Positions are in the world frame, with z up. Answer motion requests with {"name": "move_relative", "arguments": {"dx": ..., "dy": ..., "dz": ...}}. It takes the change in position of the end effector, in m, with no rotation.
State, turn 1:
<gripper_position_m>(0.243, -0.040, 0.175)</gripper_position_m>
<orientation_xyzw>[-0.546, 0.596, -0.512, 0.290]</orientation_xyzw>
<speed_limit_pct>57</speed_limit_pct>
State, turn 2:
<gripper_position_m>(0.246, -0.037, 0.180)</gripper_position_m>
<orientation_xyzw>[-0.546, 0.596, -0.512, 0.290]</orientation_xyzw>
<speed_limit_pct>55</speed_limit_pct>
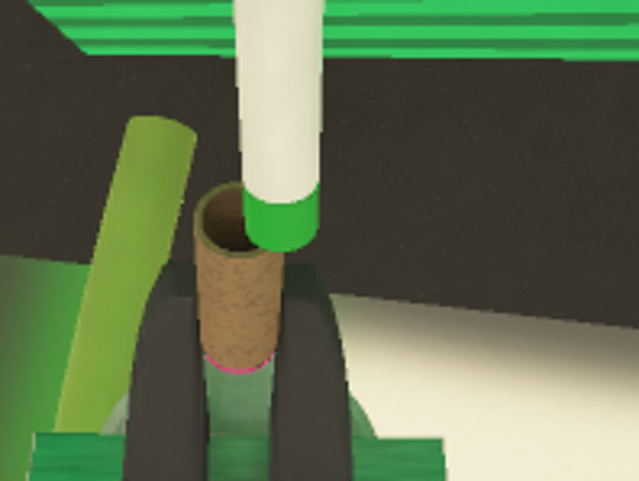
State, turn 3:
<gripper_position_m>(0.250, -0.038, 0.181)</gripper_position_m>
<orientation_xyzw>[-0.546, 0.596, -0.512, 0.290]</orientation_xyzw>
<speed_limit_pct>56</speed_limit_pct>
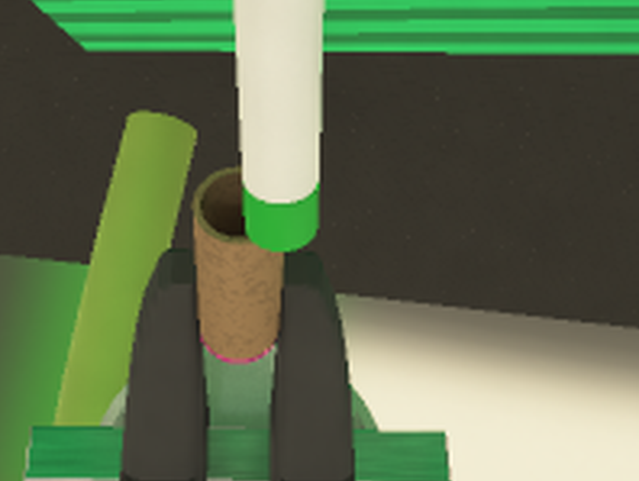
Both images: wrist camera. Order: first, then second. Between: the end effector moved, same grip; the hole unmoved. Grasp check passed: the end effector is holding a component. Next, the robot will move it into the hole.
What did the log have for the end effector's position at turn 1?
(0.243, -0.040, 0.175)
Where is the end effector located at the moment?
(0.250, -0.038, 0.181)
